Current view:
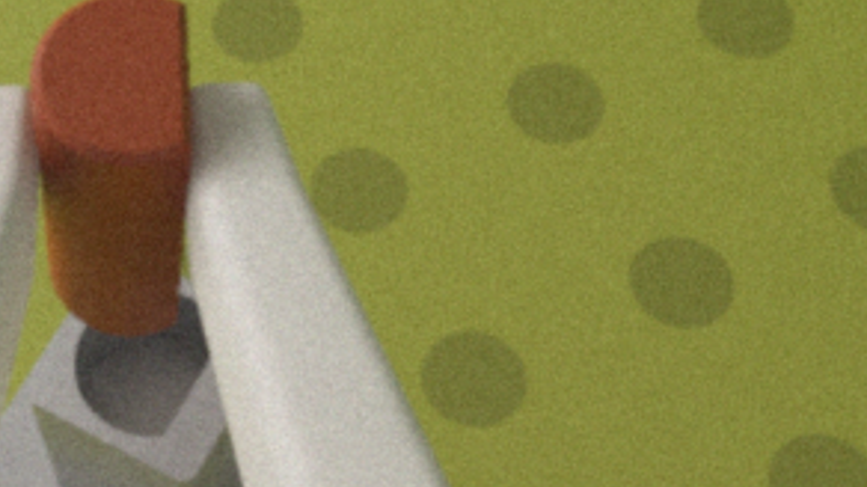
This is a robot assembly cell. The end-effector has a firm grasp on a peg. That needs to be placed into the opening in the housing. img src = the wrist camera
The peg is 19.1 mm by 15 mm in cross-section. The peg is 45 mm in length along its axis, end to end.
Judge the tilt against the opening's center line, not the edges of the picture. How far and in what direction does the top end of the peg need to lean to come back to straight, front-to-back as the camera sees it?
3° away from the camera
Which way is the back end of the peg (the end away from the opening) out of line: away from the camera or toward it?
Toward it
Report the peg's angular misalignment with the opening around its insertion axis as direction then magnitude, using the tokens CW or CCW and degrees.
CCW 31
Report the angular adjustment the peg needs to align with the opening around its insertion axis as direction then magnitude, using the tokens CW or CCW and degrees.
CW 31
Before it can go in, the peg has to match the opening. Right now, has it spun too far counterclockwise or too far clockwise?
counterclockwise
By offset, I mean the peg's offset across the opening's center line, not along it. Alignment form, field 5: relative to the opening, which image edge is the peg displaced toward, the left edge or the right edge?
Left edge
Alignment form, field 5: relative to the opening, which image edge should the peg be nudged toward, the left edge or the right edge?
Right edge
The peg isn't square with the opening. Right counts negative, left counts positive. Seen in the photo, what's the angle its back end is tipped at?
-4°
